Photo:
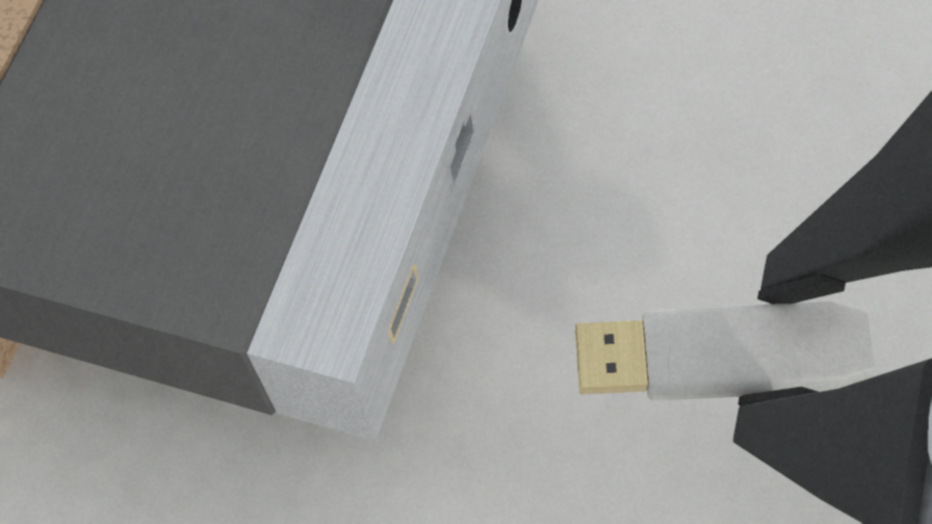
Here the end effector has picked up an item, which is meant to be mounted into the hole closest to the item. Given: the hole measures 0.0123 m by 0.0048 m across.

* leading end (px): [577, 359]
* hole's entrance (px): [403, 303]
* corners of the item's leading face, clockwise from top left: [575, 322], [579, 387], [579, 395], [574, 331]
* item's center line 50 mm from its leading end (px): [862, 345]
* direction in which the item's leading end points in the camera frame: [-1.00, 0.05, 0.02]
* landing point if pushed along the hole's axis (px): [406, 313]

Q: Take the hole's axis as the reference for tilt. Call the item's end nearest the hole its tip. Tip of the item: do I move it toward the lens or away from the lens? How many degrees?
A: Away from the lens, 10°

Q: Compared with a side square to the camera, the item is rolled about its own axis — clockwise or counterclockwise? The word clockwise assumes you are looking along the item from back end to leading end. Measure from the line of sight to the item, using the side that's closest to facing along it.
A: clockwise

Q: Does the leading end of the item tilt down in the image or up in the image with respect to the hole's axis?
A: down

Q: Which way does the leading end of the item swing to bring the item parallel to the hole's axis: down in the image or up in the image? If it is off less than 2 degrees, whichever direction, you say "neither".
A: up

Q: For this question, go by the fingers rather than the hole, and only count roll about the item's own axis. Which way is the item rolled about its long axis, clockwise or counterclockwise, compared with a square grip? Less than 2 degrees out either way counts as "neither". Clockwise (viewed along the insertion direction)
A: clockwise

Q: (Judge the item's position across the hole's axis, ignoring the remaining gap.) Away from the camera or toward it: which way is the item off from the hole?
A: away

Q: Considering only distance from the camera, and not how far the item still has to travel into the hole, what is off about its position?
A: It is too far from the camera
